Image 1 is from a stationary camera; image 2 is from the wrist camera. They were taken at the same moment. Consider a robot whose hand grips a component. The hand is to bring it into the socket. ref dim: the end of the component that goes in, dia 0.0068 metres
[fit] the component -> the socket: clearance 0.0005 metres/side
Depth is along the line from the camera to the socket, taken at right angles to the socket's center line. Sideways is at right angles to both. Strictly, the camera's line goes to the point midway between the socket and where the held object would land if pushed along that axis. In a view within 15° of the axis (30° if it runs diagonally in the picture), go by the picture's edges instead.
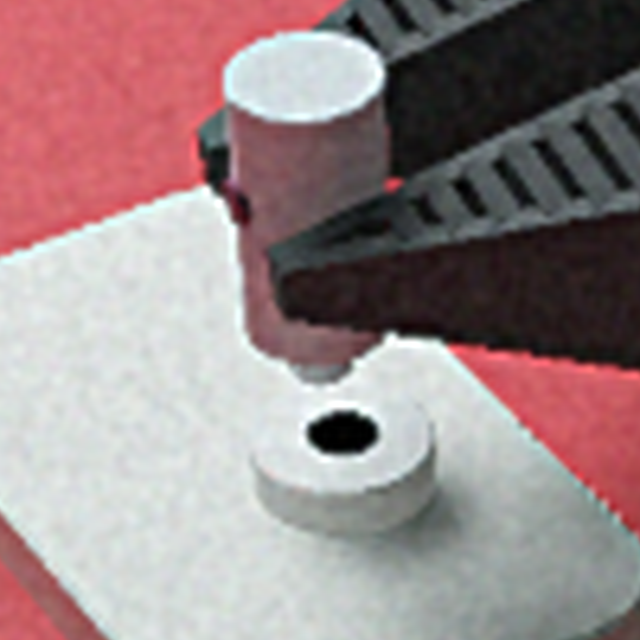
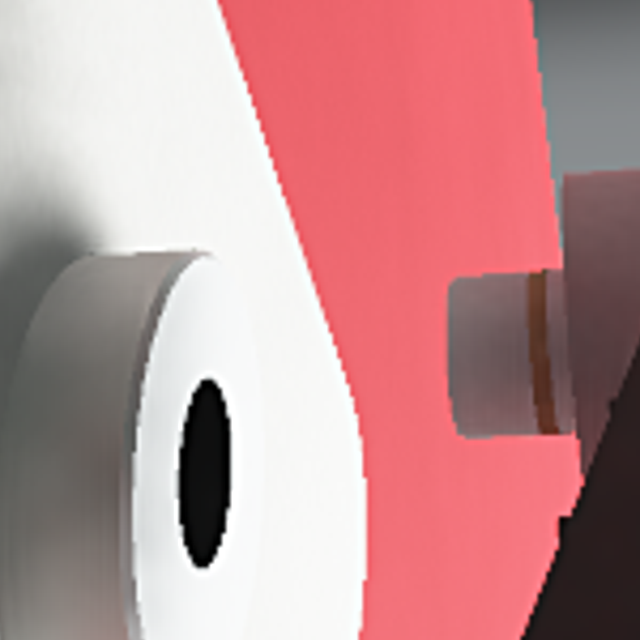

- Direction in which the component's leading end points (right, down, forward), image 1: [0.05, 0.81, 0.58]
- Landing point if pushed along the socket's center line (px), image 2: (208, 371)
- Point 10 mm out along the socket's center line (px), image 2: (424, 460)
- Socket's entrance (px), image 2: (206, 471)
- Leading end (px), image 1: (322, 366)
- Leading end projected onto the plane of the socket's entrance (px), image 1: (325, 457)
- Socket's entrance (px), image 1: (343, 433)
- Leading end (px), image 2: (455, 356)
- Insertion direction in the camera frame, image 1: [0.03, 0.80, 0.59]
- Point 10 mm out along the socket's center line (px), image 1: (340, 355)
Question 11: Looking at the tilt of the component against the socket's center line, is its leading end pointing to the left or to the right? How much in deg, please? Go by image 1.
Right, 1.2 deg
